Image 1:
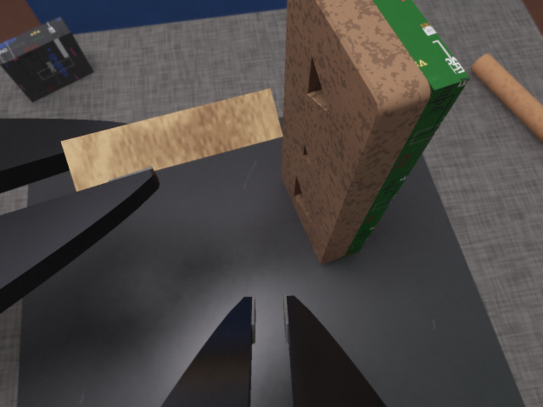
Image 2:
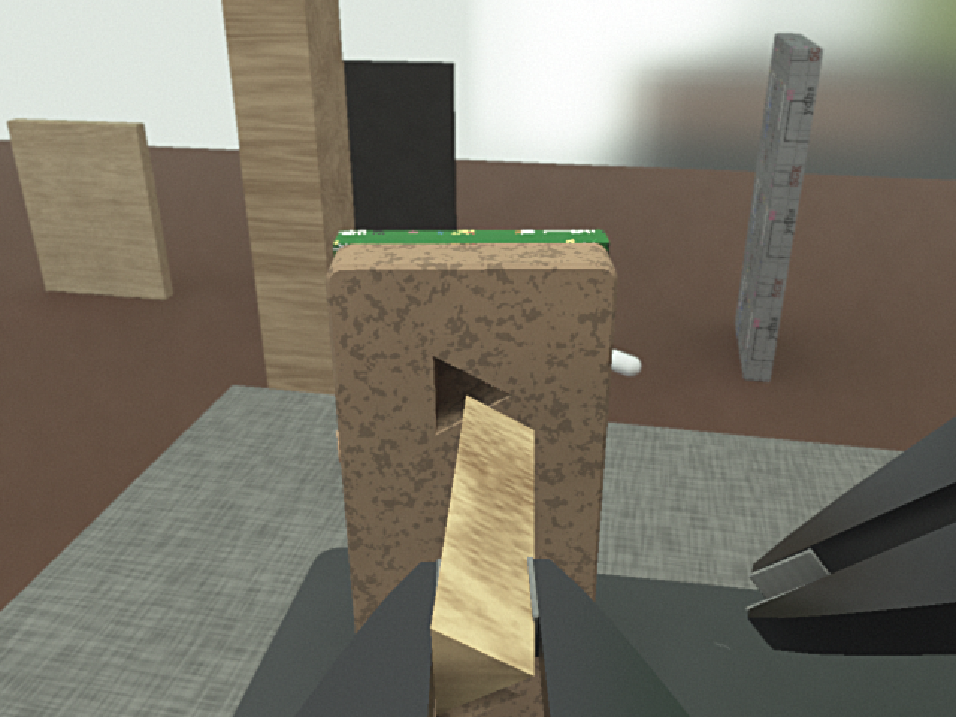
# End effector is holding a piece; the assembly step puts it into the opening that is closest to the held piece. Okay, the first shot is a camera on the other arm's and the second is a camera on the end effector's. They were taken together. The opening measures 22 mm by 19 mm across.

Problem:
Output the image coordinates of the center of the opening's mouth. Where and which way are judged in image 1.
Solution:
x=315, y=87
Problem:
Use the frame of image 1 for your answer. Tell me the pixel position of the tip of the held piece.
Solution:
x=274, y=114
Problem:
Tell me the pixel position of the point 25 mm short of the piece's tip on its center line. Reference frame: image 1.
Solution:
x=209, y=131
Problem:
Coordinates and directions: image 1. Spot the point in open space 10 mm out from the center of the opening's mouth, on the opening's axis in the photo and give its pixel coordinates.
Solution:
x=291, y=95
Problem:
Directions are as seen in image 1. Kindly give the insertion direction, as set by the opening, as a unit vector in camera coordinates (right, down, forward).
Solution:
[0.94, -0.33, 0.13]
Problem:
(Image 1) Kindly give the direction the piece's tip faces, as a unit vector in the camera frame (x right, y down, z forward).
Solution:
[0.96, -0.27, 0.11]
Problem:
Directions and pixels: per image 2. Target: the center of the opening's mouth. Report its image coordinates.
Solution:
x=460, y=396
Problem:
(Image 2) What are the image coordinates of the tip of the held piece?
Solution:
x=489, y=429
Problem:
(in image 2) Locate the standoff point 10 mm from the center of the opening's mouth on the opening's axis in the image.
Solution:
x=459, y=415
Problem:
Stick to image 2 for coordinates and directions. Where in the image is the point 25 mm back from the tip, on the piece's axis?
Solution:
x=483, y=490
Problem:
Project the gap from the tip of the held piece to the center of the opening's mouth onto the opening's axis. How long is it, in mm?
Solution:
20 mm
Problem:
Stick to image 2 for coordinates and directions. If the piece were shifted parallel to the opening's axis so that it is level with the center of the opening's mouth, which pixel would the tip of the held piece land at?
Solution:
x=487, y=389
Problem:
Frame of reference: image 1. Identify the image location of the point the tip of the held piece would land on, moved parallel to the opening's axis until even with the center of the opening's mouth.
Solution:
x=323, y=98
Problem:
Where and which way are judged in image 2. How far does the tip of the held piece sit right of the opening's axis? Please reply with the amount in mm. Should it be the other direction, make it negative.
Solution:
+7
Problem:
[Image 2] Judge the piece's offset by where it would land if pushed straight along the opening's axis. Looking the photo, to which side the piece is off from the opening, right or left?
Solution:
Right
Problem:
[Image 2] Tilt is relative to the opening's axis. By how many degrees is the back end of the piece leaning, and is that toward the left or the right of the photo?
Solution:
4°, toward the left.
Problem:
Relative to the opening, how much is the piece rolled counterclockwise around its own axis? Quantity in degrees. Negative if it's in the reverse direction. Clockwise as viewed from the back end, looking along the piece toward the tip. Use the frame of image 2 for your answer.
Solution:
+1
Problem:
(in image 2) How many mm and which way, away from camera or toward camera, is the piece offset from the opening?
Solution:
2 mm toward the camera.
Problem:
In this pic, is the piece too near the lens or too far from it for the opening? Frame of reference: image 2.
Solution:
Too near
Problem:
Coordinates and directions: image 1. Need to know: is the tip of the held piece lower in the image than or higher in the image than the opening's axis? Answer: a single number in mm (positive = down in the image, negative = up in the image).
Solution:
+5
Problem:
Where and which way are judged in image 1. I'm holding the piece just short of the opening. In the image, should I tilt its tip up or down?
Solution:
Up
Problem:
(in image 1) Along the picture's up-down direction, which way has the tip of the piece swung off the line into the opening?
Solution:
Downward
